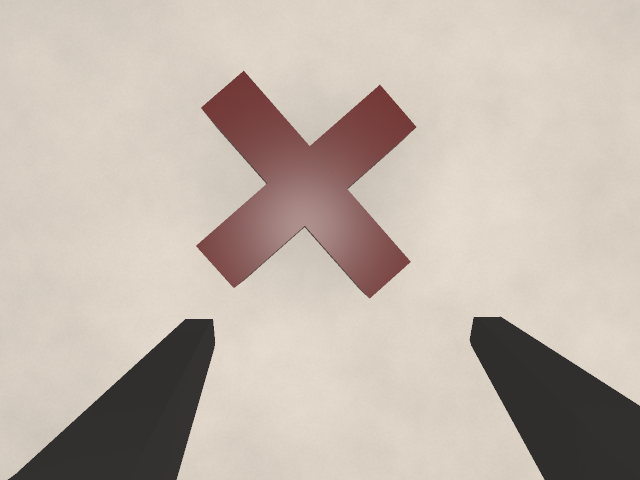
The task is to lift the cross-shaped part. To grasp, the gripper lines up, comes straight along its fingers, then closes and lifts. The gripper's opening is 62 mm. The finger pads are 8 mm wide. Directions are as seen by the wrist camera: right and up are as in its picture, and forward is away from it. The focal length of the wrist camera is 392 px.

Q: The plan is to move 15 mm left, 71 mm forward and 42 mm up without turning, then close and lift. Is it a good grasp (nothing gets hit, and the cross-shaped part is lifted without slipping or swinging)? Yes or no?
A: Yes
